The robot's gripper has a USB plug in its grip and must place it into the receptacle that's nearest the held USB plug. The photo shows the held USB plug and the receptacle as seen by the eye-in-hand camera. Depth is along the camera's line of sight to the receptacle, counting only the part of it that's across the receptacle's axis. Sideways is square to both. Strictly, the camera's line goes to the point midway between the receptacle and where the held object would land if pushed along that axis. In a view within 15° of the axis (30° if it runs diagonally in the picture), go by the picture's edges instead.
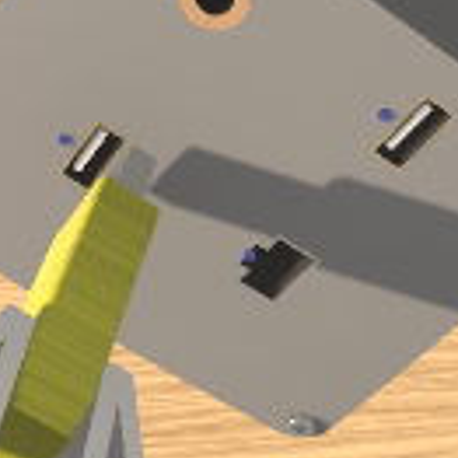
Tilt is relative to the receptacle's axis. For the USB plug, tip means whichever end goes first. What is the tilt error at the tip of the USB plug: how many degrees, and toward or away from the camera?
2° toward the camera
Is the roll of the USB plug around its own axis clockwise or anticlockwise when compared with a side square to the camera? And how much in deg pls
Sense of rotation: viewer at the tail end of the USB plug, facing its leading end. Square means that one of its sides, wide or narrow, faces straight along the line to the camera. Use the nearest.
12° clockwise
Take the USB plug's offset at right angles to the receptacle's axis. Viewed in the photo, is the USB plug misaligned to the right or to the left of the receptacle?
Right
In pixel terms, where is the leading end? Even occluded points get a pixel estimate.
x=127, y=174
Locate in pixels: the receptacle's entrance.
x=93, y=157
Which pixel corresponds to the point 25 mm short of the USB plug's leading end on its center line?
x=81, y=285
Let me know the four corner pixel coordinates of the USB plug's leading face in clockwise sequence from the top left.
x=133, y=143, x=158, y=159, x=121, y=204, x=97, y=189
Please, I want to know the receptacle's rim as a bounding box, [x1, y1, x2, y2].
[62, 123, 125, 189]
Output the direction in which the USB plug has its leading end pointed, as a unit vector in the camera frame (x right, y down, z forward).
[0.07, -0.59, 0.80]
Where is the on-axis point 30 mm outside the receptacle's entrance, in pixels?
x=37, y=283
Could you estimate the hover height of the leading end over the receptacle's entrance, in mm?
3.7
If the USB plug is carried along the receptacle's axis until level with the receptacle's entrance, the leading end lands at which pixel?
x=133, y=161
